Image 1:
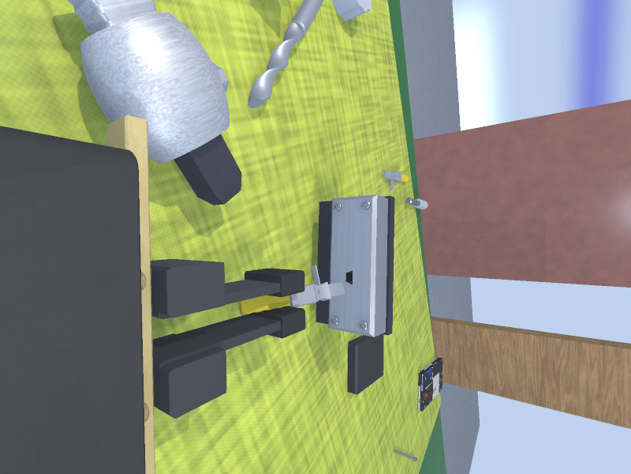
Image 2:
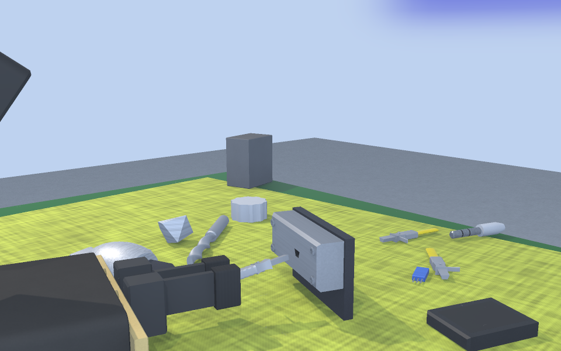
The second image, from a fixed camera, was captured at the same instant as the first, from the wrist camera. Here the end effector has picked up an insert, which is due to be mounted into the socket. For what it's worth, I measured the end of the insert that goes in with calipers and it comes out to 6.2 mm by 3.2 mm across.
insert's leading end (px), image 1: (341, 288)
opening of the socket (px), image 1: (349, 277)
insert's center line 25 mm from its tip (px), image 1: (305, 294)
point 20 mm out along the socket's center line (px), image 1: (328, 279)
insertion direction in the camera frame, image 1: [0.58, 0.06, 0.81]
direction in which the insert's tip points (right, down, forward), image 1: [0.73, -0.01, 0.69]
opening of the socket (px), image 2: (297, 253)
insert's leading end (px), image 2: (287, 257)
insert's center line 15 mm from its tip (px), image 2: (264, 265)
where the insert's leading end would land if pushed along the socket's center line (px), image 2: (300, 255)
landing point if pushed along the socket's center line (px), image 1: (349, 287)
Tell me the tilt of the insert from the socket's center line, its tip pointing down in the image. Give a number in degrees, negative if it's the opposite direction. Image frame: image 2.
-11
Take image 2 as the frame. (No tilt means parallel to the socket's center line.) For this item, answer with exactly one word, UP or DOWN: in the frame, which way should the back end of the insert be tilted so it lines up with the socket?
UP
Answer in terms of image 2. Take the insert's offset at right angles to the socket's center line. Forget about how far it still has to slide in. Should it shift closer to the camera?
No
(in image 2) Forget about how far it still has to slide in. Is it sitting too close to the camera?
Yes
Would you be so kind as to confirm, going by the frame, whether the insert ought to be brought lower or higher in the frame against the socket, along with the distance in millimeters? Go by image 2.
Higher, 1 mm
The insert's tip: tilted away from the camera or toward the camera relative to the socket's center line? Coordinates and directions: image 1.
toward
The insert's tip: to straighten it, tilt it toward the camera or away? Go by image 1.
Away, by 11°.
